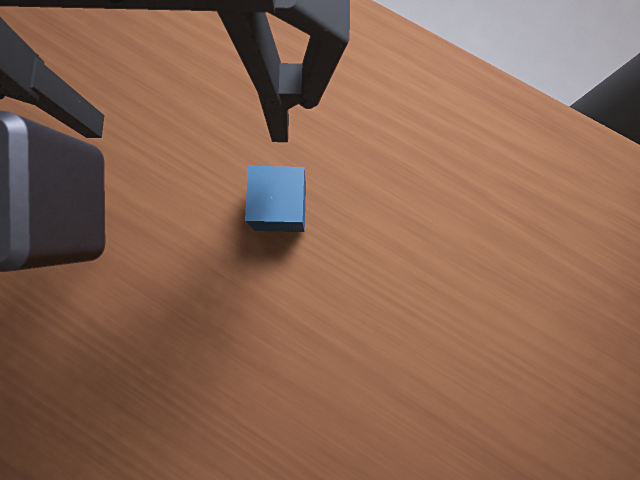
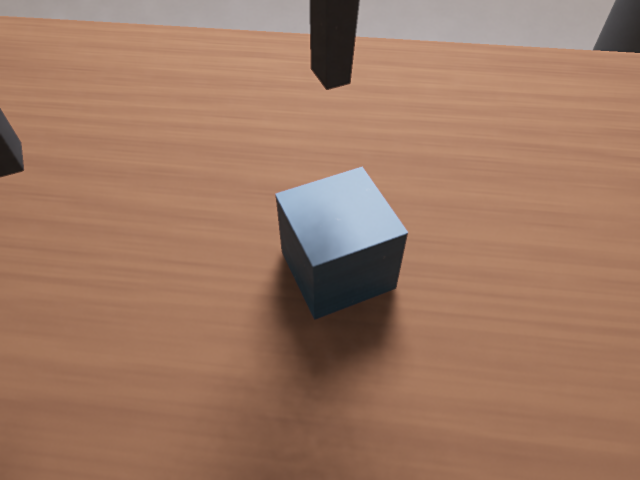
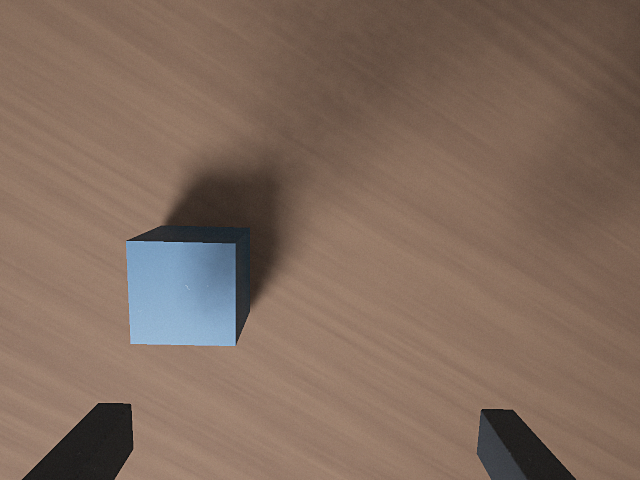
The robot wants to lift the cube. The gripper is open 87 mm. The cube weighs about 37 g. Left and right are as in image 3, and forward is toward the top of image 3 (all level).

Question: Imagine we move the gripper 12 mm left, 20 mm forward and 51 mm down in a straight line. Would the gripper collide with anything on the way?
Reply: Yes.
